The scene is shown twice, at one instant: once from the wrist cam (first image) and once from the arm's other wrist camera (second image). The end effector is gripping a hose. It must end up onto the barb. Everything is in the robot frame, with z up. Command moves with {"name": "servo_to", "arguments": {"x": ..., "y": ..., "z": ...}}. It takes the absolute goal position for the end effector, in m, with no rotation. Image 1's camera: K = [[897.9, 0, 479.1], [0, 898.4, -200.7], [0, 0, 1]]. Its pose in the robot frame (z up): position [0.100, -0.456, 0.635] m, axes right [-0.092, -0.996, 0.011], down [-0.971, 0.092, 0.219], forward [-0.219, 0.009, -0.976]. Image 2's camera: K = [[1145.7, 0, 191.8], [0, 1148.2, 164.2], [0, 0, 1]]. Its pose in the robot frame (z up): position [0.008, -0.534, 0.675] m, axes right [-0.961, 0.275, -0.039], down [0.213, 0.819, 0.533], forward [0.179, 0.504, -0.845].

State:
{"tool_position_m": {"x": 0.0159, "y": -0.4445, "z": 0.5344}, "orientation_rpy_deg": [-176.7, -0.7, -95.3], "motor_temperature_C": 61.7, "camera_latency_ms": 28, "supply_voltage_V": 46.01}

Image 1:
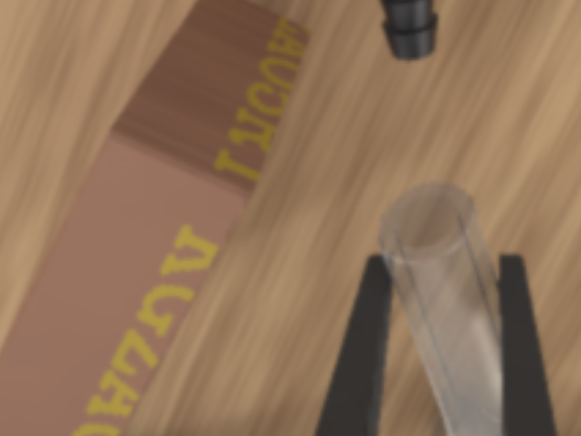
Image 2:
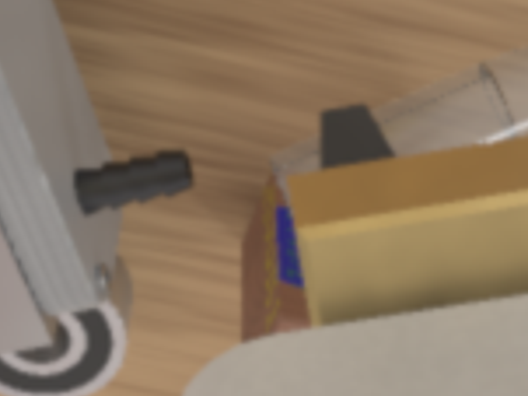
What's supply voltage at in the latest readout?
46.01 V
